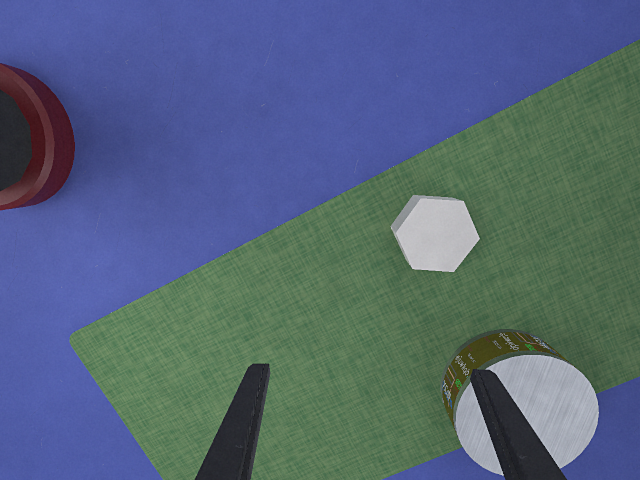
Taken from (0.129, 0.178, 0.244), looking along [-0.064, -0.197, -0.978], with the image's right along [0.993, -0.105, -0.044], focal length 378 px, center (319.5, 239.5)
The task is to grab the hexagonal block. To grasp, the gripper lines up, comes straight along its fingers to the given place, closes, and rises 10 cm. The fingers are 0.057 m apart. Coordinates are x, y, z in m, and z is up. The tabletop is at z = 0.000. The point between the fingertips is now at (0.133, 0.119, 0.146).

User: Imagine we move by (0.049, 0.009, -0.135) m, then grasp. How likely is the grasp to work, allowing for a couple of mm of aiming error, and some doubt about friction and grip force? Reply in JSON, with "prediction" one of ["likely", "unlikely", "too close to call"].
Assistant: {"prediction": "likely"}
